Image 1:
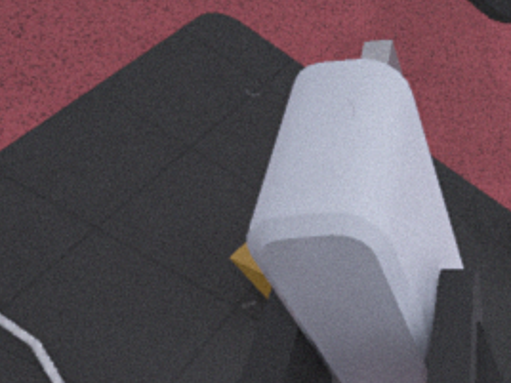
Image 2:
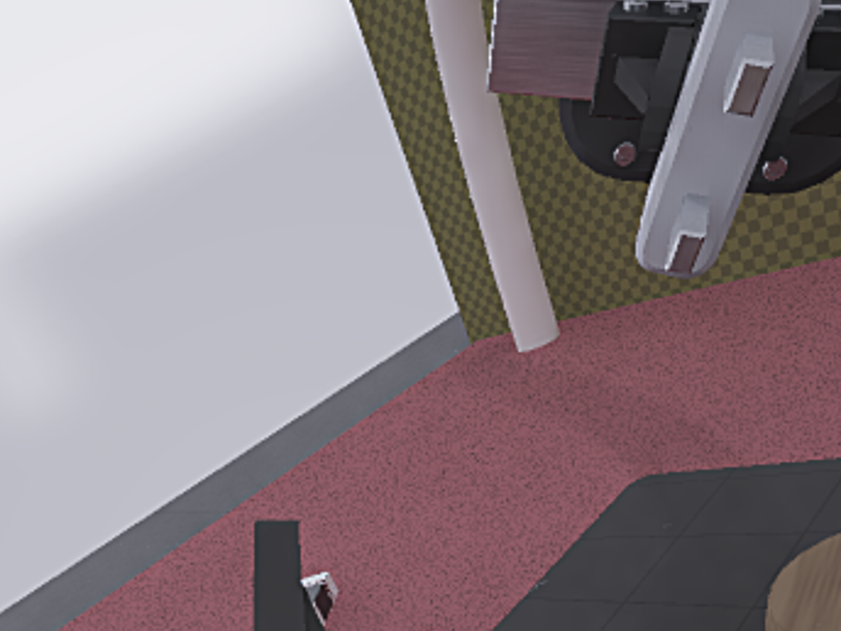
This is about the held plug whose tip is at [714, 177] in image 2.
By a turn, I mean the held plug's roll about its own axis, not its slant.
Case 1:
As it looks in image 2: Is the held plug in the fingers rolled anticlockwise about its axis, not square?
No
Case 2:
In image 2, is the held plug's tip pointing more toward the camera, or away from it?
Toward
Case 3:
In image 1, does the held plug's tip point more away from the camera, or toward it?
Away
